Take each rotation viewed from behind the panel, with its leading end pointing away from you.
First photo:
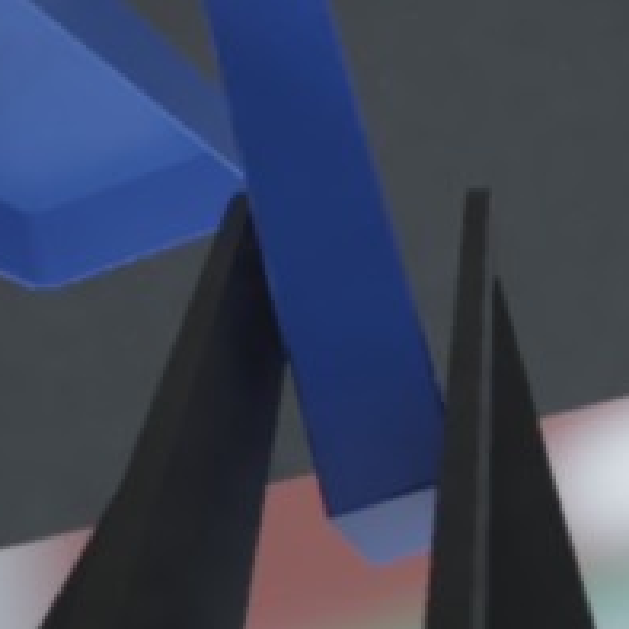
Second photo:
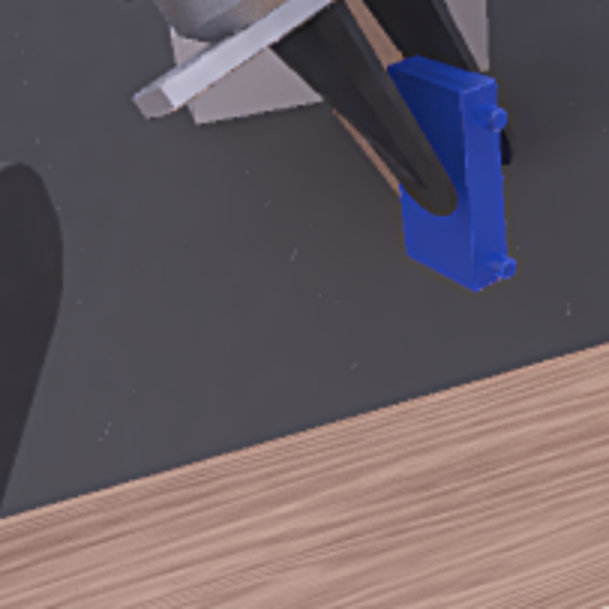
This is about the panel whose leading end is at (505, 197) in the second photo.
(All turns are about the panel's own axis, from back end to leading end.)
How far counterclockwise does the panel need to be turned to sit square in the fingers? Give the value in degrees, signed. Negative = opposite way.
-17
